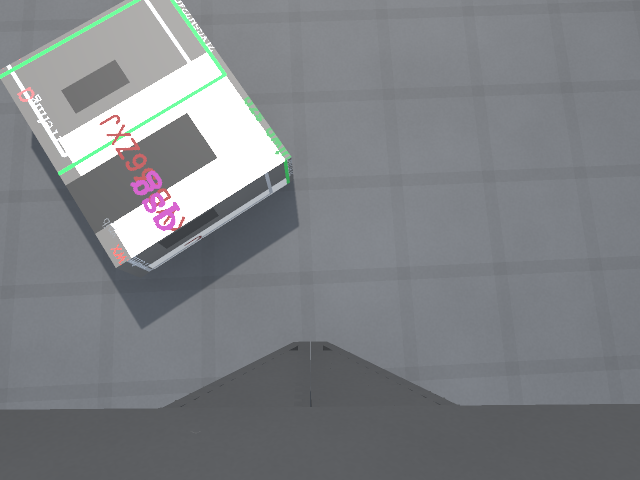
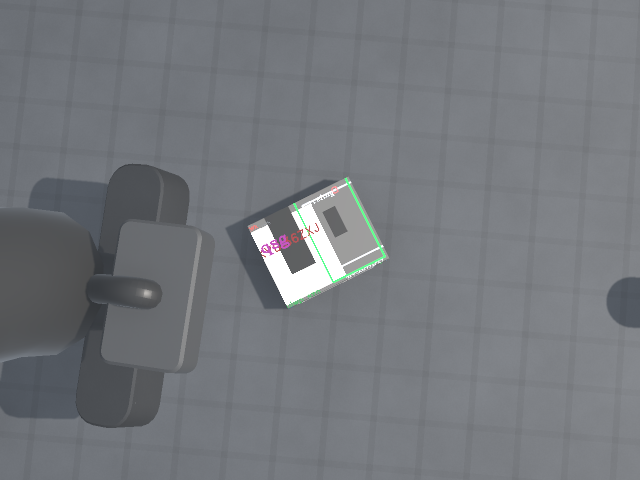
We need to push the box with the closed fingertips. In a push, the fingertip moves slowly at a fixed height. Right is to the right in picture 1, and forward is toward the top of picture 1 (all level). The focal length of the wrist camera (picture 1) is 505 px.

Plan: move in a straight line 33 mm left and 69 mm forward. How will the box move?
It slides, and turns counterclockwise by about 15° (seen from above).

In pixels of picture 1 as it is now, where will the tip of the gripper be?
[200, 130]

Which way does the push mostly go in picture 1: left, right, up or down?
up

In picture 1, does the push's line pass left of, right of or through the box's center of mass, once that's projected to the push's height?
Right of it

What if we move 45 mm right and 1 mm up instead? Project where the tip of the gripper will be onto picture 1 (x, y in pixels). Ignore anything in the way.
[477, 368]

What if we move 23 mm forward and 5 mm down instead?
[310, 287]

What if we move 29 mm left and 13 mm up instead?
[192, 371]

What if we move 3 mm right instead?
[321, 368]
